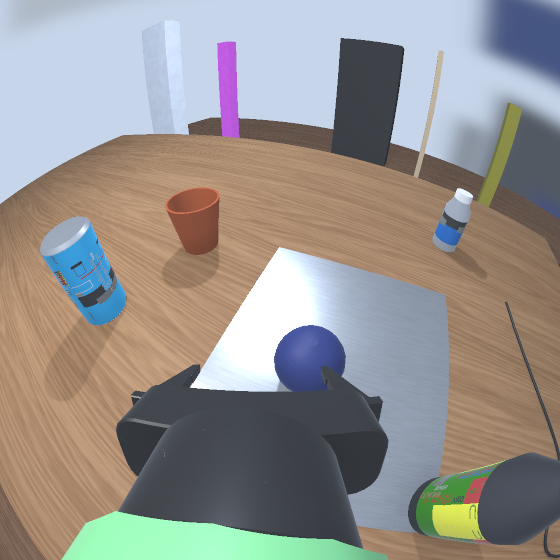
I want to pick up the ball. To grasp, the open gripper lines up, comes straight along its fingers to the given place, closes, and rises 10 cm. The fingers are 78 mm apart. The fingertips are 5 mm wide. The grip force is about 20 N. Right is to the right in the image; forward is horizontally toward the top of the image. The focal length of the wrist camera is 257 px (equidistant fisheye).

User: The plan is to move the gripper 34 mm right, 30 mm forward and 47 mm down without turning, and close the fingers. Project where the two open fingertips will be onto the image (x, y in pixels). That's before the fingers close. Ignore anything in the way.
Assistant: (258, 361) and (348, 360)

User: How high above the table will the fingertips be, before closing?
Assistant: 32 mm

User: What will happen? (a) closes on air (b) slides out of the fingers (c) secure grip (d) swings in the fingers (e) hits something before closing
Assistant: c
